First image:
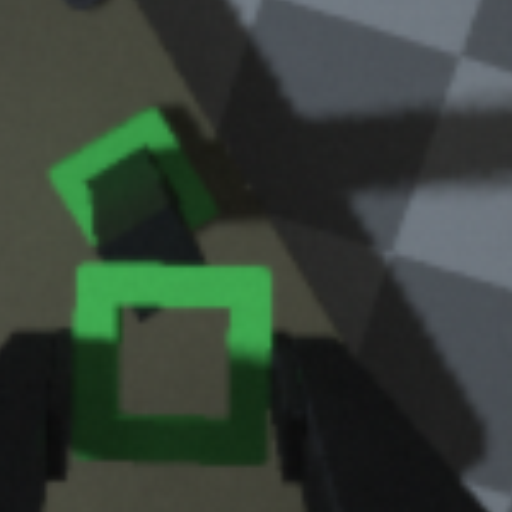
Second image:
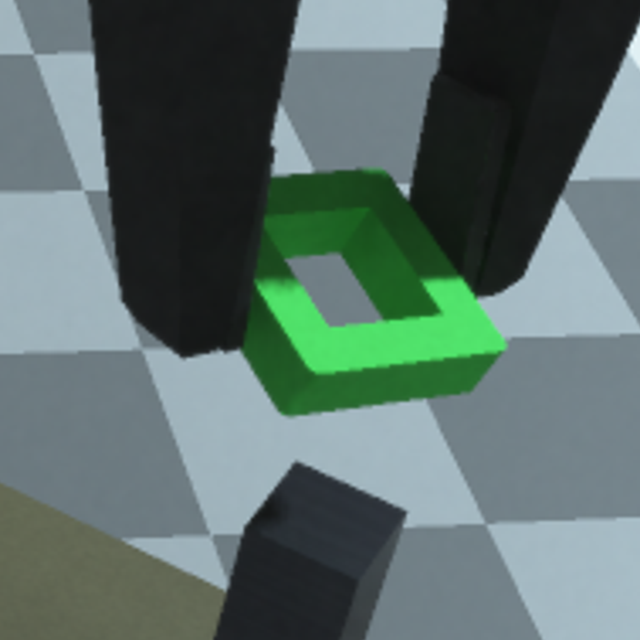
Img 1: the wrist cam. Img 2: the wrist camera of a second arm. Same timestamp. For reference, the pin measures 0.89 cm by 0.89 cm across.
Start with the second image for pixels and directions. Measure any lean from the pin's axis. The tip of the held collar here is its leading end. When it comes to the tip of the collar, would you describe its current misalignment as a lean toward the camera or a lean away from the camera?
Away
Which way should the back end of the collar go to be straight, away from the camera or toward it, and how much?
Away from the camera, 2 degrees.
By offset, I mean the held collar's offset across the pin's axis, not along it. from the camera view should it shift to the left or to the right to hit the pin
to the right
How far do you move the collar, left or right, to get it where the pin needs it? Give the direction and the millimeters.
4.5 mm right
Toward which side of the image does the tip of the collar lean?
Left
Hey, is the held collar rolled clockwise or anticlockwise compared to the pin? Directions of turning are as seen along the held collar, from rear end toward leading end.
clockwise
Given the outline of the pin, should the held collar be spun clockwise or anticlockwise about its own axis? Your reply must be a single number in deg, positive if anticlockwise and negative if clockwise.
33
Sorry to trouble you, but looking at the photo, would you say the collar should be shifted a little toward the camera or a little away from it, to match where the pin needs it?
toward
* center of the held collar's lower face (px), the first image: (175, 359)
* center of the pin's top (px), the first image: (154, 264)
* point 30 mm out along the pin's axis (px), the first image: (179, 347)
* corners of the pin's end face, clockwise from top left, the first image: (94, 250), (169, 204), (214, 277), (140, 322)
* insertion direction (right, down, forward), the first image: [-0.06, -0.13, 0.99]
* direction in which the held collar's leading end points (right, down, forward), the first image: [0.10, 0.08, 0.99]
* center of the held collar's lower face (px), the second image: (318, 312)
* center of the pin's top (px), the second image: (326, 519)
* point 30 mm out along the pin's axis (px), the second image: (431, 175)
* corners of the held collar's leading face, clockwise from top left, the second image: (162, 230), (353, 213), (475, 394), (279, 421)
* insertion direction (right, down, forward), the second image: [-0.06, 0.73, 0.68]
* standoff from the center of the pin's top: 15.1 mm
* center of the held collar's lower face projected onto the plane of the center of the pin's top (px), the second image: (273, 473)
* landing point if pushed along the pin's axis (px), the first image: (164, 316)
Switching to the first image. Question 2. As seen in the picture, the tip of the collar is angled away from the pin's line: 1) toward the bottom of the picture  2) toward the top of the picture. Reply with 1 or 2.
1
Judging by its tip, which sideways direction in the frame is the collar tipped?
Right
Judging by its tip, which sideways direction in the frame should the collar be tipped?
Left
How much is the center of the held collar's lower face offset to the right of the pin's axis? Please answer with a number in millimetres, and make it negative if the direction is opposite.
0.9
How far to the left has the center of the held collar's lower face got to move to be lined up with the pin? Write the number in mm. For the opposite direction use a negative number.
0.9
